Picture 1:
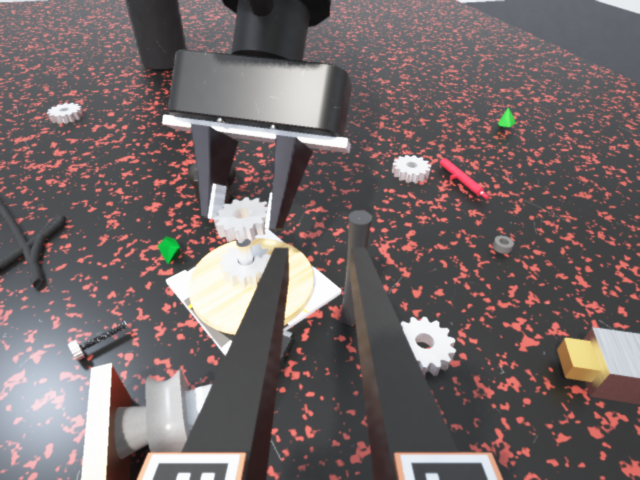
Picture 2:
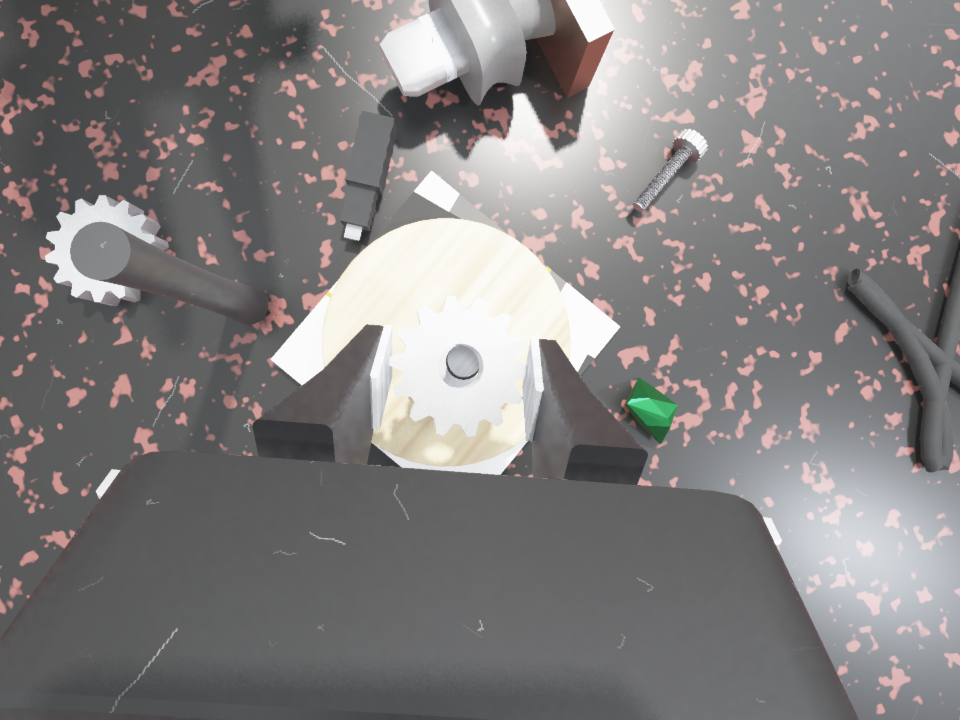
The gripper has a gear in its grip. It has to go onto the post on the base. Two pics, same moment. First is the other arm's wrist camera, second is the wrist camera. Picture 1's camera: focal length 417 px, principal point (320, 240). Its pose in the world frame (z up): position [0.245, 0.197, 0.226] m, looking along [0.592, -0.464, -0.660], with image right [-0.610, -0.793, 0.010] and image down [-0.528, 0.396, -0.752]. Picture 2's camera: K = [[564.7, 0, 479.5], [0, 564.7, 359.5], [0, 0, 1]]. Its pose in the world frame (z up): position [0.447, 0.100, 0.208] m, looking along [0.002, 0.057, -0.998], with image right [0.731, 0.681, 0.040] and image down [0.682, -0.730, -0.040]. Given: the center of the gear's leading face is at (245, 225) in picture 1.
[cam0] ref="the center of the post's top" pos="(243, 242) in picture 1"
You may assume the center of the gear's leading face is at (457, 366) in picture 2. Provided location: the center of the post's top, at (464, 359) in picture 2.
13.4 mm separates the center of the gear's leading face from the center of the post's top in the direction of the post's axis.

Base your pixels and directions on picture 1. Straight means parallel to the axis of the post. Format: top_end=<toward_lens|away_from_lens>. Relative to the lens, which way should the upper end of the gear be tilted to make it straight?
top_end=toward_lens
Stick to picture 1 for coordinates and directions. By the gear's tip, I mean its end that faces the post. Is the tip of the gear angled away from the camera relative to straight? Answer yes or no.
no
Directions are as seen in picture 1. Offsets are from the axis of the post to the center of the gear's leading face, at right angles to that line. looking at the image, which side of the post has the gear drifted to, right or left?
right
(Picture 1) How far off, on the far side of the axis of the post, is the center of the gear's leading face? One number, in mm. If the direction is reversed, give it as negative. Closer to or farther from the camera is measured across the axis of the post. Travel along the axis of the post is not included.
1.4
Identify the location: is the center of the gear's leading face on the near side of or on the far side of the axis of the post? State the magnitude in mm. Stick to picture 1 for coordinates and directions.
1.4 mm to the far side
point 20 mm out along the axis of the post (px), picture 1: (239, 219)
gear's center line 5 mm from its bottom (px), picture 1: (243, 219)
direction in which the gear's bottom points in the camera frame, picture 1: [0.07, 0.78, 0.62]
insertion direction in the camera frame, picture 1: [-0.01, 0.75, 0.66]
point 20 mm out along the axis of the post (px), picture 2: (465, 356)
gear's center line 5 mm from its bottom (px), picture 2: (459, 366)
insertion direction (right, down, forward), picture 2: [-0.04, 0.04, 1.00]
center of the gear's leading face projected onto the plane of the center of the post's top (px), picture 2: (457, 367)
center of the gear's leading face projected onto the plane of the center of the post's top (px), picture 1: (247, 240)
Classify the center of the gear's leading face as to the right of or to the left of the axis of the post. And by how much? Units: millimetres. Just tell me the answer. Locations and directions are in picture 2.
2.0 mm left
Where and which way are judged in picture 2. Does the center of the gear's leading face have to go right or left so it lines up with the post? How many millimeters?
2.0 mm right
